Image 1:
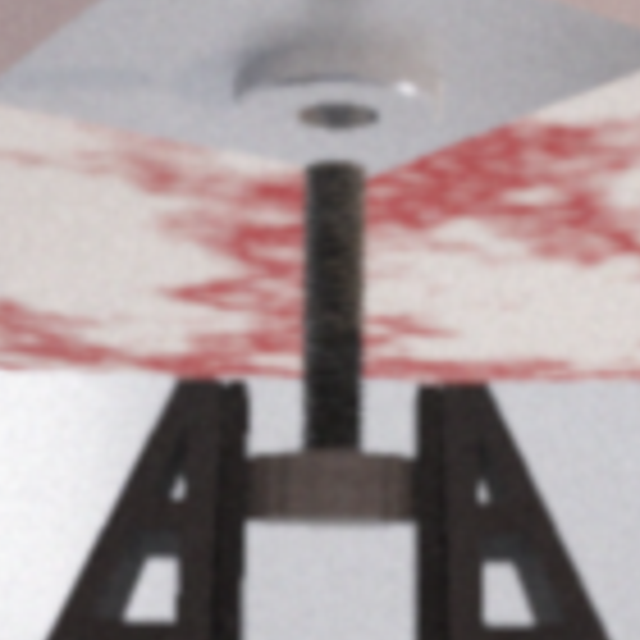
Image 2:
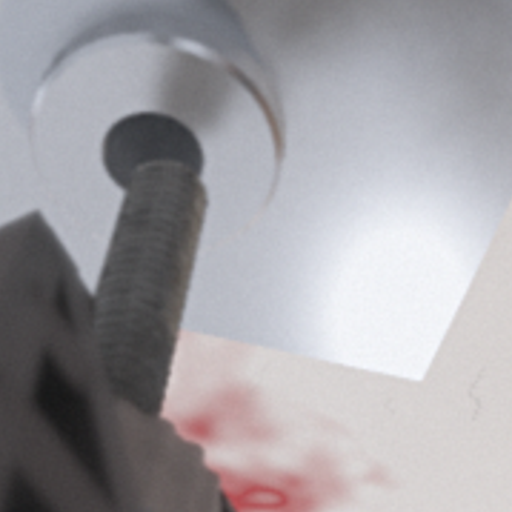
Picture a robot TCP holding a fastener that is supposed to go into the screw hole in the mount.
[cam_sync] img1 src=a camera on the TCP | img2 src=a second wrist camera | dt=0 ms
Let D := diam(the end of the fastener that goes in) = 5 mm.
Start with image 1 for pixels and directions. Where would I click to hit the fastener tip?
(335, 168)
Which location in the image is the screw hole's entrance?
(337, 116)
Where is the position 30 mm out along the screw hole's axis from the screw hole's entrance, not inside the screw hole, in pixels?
(332, 512)
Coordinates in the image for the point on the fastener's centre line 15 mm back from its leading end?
(333, 368)
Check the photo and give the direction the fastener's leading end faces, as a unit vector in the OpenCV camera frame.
[0.01, -0.97, 0.25]
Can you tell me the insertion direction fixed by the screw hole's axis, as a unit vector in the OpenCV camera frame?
[0.01, -0.97, 0.25]
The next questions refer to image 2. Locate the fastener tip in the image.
(167, 194)
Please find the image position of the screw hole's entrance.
(152, 158)
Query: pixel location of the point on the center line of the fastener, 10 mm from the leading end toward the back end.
(136, 310)
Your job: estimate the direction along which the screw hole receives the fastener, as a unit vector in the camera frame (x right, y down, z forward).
[0.19, -0.76, 0.62]
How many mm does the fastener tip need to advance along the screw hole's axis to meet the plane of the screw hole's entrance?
4.7 mm
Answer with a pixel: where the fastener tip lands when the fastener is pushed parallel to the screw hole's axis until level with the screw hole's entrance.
(179, 147)
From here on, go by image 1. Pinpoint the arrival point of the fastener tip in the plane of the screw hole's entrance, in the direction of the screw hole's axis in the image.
(336, 108)
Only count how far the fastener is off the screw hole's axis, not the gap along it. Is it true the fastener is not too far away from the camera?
Yes
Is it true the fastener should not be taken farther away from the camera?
No
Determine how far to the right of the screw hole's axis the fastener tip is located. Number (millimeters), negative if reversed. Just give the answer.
-0.1
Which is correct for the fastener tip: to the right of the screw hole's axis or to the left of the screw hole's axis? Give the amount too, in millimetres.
0.1 mm left
